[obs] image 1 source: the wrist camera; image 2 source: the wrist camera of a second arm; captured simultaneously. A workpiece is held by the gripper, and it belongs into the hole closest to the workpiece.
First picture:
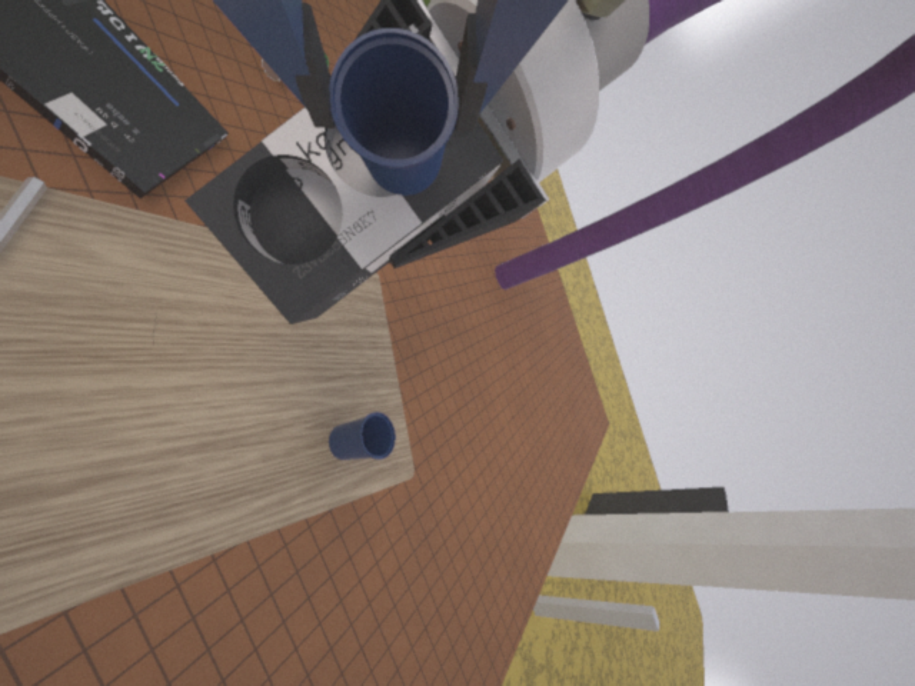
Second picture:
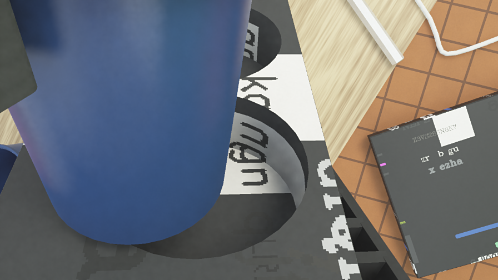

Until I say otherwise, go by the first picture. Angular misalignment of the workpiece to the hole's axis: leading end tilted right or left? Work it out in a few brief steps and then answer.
Leading end at (403, 155)
30 mm back along its center line: (397, 117)
If it were straight, that would be at (403, 121)
The difference has a component of 6.0 px left
At about 3.38 px/mm, that's 6.0 / 3.38 = 1.8 mm
Its back end leans asin(1.8 / 30) = 3° that way, so its leading end points right
=> Right
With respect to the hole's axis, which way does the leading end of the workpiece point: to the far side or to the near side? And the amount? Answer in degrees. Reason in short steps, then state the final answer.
If it were straight, the workpiece would be seen about 18° from end-on
It's seen about 20° from end-on
Its back end leans 20 - 18 = 2° to the far side, so its leading end points to the near side
=> Near side, 2°
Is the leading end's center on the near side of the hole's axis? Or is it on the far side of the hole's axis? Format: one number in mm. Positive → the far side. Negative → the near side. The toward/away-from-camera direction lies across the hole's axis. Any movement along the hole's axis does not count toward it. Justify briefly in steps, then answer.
The first picture: leading end at (403, 155), hole at (378, 141)
The second picture: leading end at (140, 171), hole at (200, 160)
Let g be the gap along the axis, d the offset away from the first picture's camera, and s the offset to the right in the first picture
s ≈ 9.0 mm
In the first picture it looks -5.4 mm out along the axis: 0.33 g + 0.94 d - 0.07 s = -5.4
In the second picture it looks -1.1 mm out along the axis: 0.67 g - 0.45 d - 0.59 s = -1.1
Solving: g = 2.3 mm, d = -5.9 mm
=> -5.9
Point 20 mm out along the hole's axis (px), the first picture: (374, 118)
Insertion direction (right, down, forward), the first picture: [-0.12, -0.16, 0.98]
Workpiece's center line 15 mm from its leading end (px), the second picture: (131, 101)
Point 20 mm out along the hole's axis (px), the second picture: (194, 69)
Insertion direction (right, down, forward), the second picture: [-0.04, 0.70, 0.71]
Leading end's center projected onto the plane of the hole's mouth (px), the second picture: (142, 180)
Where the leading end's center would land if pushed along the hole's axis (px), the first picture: (403, 157)
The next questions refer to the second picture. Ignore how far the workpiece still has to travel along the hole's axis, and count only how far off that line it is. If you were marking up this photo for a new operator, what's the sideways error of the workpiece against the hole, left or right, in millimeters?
Left, 10.4 mm
